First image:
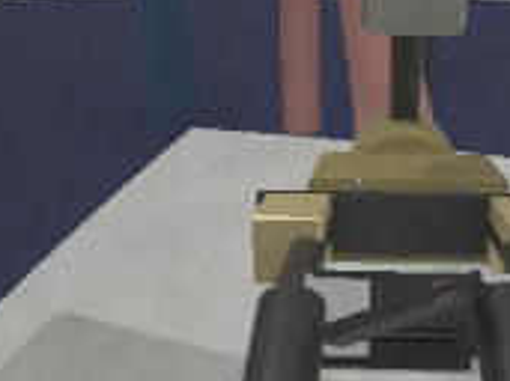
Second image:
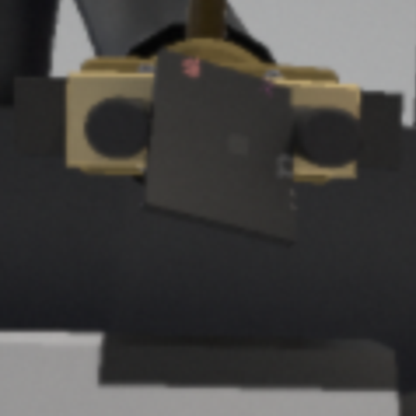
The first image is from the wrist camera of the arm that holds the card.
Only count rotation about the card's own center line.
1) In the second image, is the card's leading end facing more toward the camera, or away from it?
toward
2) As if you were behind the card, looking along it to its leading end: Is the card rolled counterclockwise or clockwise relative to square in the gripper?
counterclockwise
